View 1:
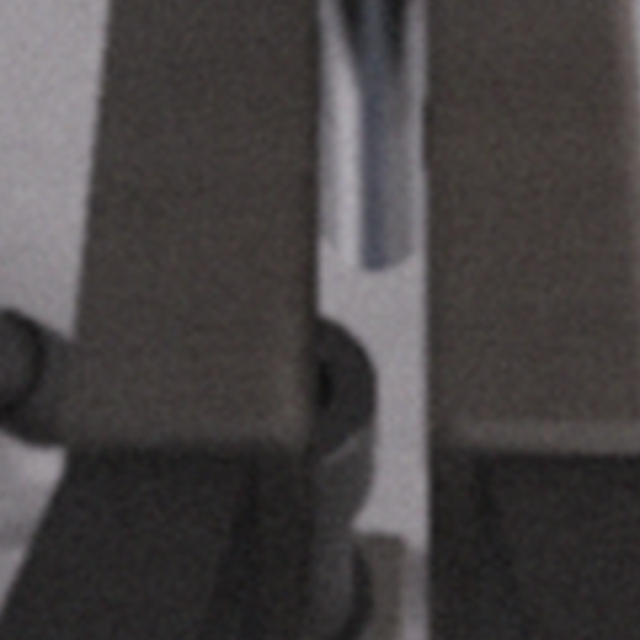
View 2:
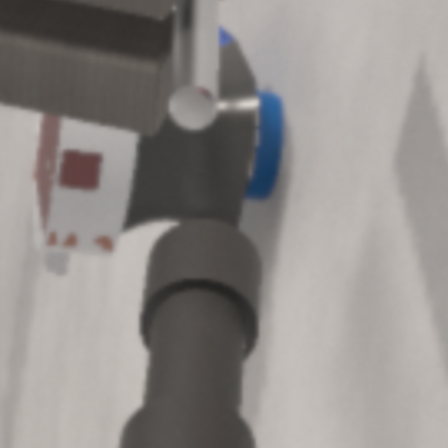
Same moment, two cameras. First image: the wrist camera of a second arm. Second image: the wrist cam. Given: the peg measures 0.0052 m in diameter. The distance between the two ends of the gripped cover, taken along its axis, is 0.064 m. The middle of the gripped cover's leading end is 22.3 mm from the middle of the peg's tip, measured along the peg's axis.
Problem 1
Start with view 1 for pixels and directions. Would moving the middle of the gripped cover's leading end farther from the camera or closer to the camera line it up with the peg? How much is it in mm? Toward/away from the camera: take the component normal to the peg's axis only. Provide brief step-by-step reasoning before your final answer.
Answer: View 1: leading end at (287, 386), peg at (375, 235)
View 2: leading end at (204, 266), peg at (193, 109)
Let g be the gap along the axis, d the offset away from view 1's camera, and s the offset to the right in view 1
s ≈ -5.5 mm
In view 1 it looks 9.1 mm out along the axis: 0.5 g - 0.87 d - 0.03 s = 9.1
In view 2 it looks 1.7 mm across the axis (right is positive): 0.99 d + 0.11 s = 1.7
Solving: g = 21.9 mm, d = 2.3 mm
So: Closer, 2.3 mm

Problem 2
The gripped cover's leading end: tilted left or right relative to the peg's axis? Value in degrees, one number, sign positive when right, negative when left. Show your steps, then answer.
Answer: Leading end at (287, 386)
10 mm back along its center line: (287, 463)
If it were straight, that would be at (291, 458)
The difference has a component of 4.5 px left
At about 15.59 px/mm, that's 4.5 / 15.59 = 0.3 mm
Its tail end leans asin(0.3 / 10) = 2° that way, so its leading end points right
So: +2

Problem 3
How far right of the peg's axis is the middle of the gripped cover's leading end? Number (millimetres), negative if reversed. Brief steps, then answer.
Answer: Leading end at (287, 386), peg at (375, 235)
Gap along the axis ≈ 22.3 mm
Pushed straight on, it lands at (275, 201)
Its miss has a component of 98.5 px left
Scale that way ≈ 18.0 px/mm
Offset = 98.5 / 18.0 = 5.5 mm
So: -5.5
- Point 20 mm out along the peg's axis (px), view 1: (377, 400)
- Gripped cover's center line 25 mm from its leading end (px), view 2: (190, 421)
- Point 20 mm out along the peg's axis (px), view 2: (189, 204)
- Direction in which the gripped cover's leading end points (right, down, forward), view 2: [0.03, -0.63, 0.78]
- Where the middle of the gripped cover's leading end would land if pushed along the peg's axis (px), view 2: (207, 158)

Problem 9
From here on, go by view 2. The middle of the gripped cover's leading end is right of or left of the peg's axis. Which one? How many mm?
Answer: Right, 1.7 mm

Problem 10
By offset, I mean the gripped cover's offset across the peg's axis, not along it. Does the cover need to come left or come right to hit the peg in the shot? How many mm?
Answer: Left, 1.7 mm
